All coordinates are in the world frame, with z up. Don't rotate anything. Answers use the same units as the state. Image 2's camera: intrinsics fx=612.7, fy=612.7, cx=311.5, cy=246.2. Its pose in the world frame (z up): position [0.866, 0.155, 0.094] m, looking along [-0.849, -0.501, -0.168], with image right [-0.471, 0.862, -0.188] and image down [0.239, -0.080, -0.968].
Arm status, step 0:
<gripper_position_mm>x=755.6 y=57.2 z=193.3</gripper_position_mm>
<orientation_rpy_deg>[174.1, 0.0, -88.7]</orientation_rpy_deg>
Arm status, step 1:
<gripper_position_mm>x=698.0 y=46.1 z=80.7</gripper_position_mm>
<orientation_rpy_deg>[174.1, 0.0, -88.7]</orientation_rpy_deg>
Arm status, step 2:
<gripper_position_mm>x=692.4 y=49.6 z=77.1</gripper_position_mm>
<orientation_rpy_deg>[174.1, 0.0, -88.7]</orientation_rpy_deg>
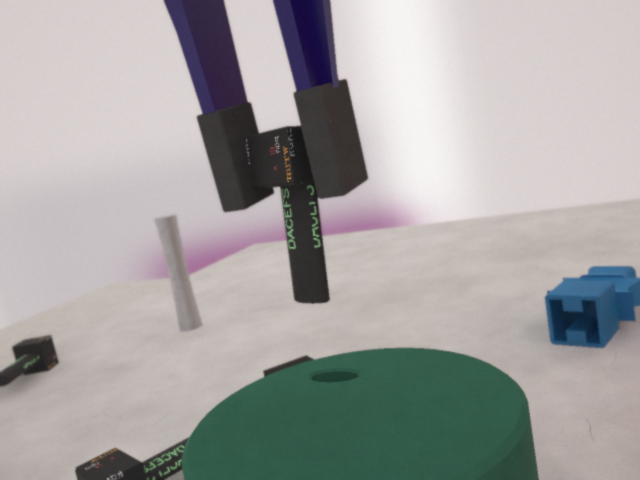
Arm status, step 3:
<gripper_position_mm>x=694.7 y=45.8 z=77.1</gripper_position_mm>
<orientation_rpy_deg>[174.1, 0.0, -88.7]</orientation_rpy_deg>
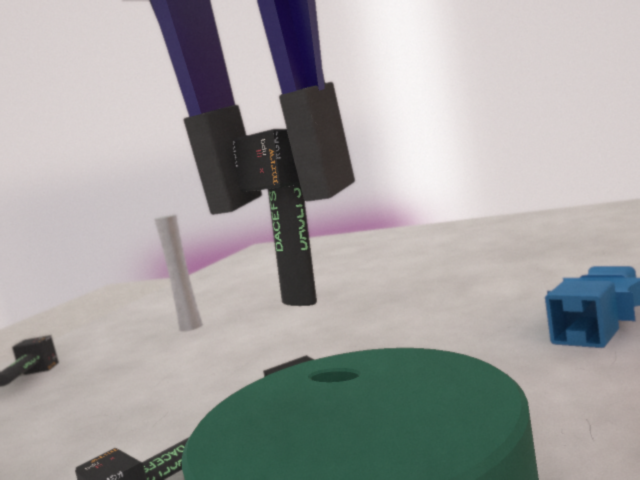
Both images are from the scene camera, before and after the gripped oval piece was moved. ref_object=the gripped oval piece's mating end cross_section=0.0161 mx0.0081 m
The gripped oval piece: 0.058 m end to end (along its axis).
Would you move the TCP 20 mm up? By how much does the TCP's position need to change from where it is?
x=0.0 y=0.0 z=20.0
